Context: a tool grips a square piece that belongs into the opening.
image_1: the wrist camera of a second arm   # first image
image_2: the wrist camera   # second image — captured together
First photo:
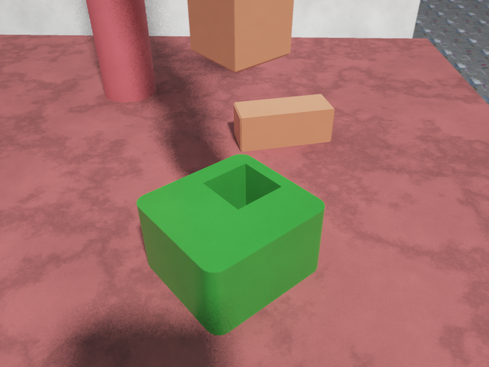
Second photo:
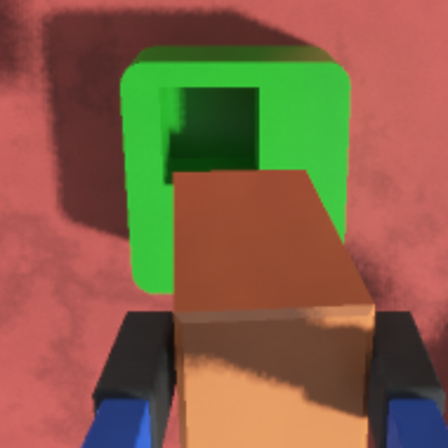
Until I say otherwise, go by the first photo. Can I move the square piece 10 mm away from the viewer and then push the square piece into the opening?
Not yet. Swing the square piece's back end 3 degrees away from the viewer, pivoting on its tip. Then make that move, and push it straight in.
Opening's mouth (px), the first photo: (242, 184)
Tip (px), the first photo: (240, 53)
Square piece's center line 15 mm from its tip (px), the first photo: (240, 17)
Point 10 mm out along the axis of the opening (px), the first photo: (241, 169)
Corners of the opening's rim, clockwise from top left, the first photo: (202, 183), (245, 163), (281, 186), (237, 209)
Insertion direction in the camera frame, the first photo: [0.01, 0.82, 0.58]
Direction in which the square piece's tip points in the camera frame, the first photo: [0.00, 0.78, 0.62]
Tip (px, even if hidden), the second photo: (240, 231)
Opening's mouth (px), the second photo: (210, 137)
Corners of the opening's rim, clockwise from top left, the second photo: (159, 87), (258, 87), (259, 184), (163, 185)
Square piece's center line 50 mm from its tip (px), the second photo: (260, 325)
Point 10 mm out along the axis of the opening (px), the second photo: (209, 144)
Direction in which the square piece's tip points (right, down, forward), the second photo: [-0.10, -0.42, 0.90]
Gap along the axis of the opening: 74 mm
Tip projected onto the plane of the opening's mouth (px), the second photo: (236, 157)
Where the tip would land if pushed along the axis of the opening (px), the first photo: (242, 196)
